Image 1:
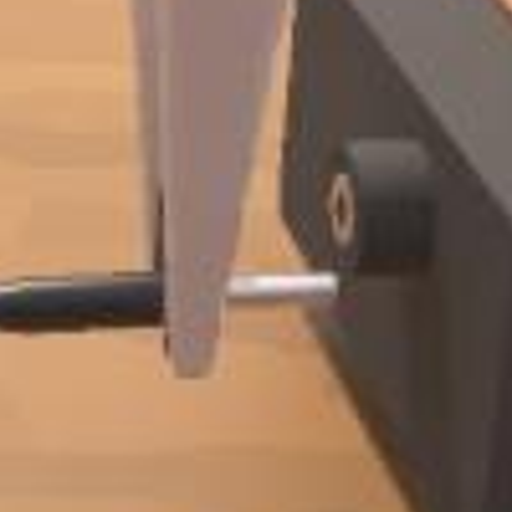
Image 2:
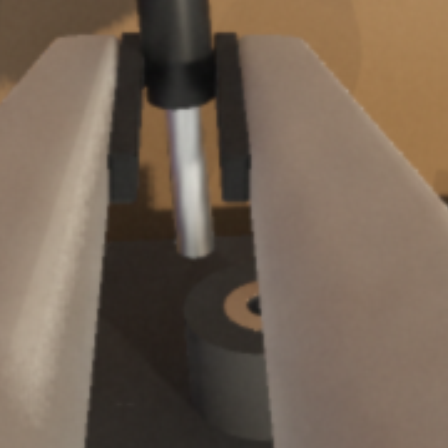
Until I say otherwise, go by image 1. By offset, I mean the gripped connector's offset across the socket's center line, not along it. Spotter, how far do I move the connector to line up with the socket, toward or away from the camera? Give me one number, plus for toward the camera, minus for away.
-3.0 mm
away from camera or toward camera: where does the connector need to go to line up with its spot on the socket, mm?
away from camera, 3.0 mm
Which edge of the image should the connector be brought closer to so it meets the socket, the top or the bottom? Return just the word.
top
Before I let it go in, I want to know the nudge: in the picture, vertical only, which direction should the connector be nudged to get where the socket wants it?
Up
